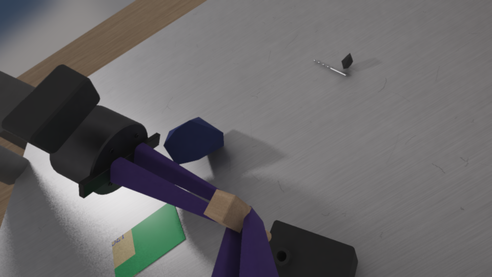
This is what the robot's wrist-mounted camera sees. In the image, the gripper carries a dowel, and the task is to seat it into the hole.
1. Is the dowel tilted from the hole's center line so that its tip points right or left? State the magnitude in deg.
8.6° right
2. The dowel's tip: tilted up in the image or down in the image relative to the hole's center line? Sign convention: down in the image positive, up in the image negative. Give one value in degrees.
2.8
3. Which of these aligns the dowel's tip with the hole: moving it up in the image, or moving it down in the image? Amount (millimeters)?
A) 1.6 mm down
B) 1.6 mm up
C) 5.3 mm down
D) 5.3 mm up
A
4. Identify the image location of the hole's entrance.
[281, 256]
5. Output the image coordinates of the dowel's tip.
[266, 236]
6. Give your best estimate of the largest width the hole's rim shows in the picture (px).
11
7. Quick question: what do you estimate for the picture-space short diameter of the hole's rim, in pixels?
10
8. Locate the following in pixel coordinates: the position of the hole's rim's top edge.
[281, 250]
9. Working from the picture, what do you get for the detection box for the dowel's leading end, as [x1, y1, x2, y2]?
[261, 231, 271, 242]
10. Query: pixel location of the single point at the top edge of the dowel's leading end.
[266, 231]
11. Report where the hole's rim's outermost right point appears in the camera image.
[286, 255]
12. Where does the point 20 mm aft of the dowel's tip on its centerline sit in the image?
[249, 225]
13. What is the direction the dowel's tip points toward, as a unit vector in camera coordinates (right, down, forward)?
[0.51, 0.56, 0.65]
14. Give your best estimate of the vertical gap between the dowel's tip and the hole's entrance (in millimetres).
39.9
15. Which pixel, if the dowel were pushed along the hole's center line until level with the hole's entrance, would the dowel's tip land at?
[284, 253]
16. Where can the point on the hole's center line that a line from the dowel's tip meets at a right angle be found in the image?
[262, 240]
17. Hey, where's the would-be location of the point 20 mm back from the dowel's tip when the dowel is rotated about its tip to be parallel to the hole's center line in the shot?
[254, 226]
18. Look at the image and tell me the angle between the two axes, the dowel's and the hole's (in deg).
9.1
